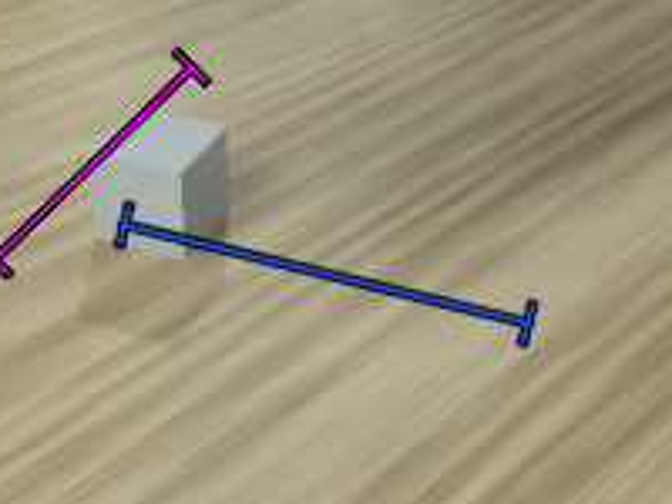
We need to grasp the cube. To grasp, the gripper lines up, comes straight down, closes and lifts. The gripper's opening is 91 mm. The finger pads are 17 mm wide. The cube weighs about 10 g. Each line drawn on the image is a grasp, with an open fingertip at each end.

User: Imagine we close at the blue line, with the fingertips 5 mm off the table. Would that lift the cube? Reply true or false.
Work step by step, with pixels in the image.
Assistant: Open fingertips: [124, 224] and [527, 323]
Way in: a finger hits the cube at [137, 142].
Answer: false
